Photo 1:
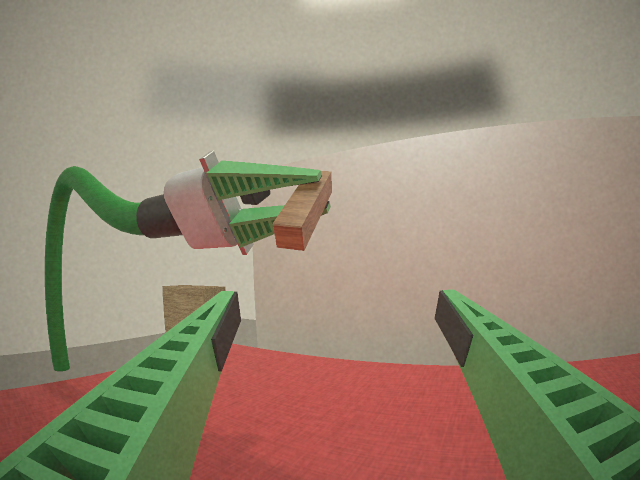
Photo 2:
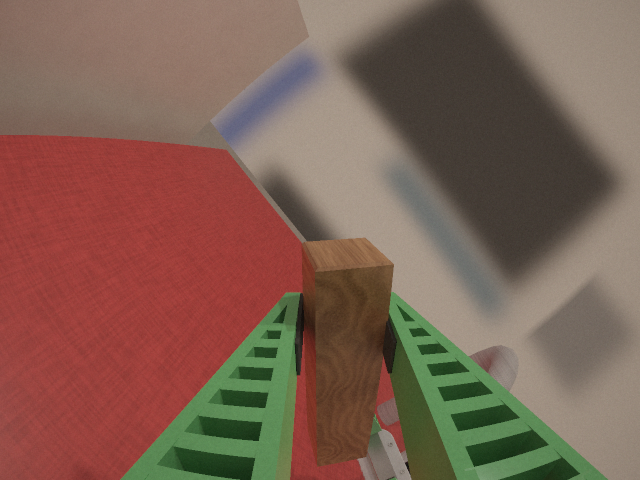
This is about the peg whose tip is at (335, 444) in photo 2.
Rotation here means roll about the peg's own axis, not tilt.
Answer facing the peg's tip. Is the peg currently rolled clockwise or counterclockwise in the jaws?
clockwise
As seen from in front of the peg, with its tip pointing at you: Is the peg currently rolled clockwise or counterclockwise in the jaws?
clockwise
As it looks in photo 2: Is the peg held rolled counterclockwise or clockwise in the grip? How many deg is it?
counterclockwise, 12°
